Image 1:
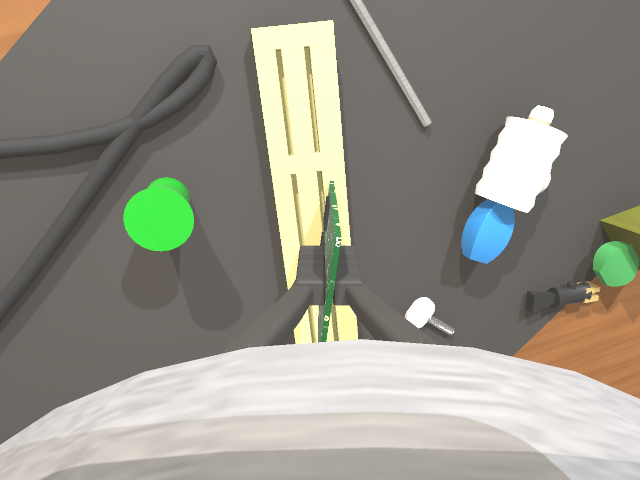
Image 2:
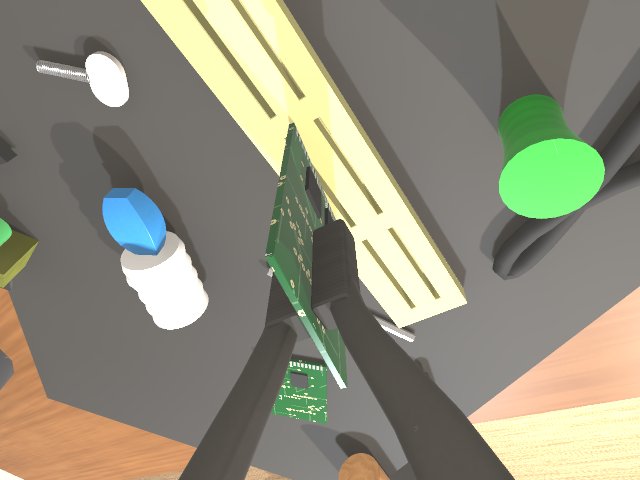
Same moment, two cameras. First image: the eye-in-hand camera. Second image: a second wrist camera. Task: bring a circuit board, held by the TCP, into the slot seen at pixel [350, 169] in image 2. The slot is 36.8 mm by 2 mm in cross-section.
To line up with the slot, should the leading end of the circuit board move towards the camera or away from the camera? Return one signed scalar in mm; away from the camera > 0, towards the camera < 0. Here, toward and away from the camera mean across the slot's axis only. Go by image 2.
-3.7
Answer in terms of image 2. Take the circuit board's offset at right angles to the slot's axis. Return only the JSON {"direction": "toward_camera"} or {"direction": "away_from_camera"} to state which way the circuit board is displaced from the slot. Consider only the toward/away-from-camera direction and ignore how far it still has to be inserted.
{"direction": "away_from_camera"}
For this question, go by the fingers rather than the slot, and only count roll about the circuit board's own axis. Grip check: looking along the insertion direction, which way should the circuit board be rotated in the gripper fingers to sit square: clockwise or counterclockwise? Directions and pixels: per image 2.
Counterclockwise
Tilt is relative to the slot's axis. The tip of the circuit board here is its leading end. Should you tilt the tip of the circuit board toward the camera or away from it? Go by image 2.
toward
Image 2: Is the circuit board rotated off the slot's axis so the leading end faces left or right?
Left
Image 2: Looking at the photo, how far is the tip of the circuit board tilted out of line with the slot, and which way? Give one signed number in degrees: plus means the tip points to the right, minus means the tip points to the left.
-3.6°
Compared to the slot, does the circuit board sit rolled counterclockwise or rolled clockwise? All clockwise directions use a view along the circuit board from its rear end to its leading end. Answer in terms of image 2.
Clockwise
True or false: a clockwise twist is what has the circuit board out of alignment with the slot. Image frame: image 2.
True
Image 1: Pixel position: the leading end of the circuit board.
(325, 225)
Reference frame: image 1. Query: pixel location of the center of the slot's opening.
(299, 220)
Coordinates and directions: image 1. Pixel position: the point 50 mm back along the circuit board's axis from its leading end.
(328, 281)
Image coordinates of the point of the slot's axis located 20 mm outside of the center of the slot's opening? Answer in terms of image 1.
(300, 237)
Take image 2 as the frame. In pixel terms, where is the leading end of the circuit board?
(315, 177)
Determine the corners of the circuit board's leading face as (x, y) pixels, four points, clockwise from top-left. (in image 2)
(289, 124), (294, 122), (337, 224), (333, 225)
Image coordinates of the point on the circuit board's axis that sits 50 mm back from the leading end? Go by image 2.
(312, 284)
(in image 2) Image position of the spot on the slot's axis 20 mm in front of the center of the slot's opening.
(349, 204)
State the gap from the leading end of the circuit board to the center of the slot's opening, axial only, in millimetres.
0.4 mm
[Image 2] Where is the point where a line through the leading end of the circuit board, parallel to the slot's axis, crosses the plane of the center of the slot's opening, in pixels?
(315, 177)
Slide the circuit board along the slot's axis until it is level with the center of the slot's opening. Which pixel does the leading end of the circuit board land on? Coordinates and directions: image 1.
(325, 224)
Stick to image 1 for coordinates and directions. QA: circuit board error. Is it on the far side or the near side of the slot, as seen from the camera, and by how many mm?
Far side, 4.1 mm
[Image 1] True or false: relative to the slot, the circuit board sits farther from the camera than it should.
True
